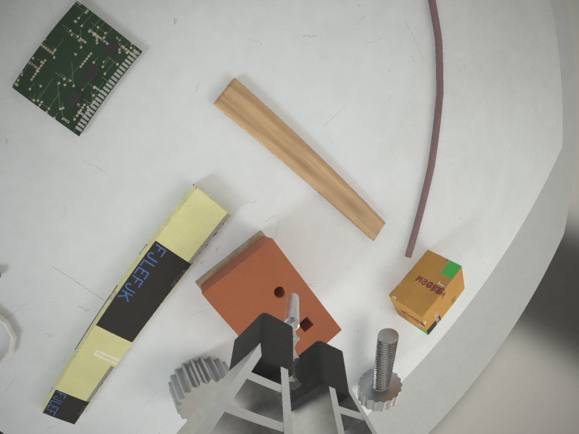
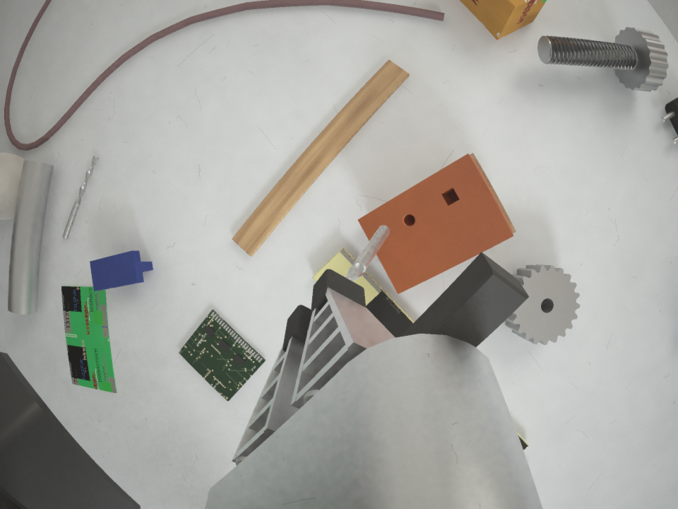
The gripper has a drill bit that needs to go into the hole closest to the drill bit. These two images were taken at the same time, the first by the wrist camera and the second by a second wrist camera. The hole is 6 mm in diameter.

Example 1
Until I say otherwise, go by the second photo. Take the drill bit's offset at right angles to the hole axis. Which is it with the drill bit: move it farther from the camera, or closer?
Move it closer to the camera, 4 mm.

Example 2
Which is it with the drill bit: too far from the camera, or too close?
Too far from the camera, 4 mm.

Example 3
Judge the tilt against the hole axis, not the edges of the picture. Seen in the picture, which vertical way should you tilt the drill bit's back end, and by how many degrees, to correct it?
Up, 18°

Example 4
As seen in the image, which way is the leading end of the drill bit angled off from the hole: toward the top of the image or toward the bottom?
top

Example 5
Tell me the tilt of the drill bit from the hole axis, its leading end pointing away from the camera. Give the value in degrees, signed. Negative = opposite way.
-8

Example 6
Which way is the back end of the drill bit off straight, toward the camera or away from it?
Away from the camera, by 8°.

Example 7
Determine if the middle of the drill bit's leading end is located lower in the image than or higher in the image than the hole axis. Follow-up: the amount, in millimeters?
0 mm

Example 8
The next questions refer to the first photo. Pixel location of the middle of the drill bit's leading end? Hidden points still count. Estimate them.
(292, 298)

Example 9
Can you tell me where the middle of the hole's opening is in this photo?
(279, 292)

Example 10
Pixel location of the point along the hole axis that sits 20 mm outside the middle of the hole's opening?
(291, 301)

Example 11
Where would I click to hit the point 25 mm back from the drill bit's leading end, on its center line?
(292, 317)

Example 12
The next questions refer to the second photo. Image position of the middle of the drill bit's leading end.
(384, 230)

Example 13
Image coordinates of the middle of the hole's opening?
(409, 220)

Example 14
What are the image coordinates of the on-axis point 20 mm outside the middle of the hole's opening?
(398, 224)

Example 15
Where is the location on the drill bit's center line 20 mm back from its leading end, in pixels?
(369, 251)

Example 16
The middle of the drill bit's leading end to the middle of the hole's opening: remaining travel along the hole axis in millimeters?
28 mm

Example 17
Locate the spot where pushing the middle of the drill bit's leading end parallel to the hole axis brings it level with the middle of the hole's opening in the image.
(401, 223)

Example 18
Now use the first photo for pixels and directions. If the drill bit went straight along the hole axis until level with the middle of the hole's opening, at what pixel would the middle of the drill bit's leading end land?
(275, 285)

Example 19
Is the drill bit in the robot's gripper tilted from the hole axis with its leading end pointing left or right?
Right

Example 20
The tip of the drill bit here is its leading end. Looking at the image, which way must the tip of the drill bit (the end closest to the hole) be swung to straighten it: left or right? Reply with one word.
left
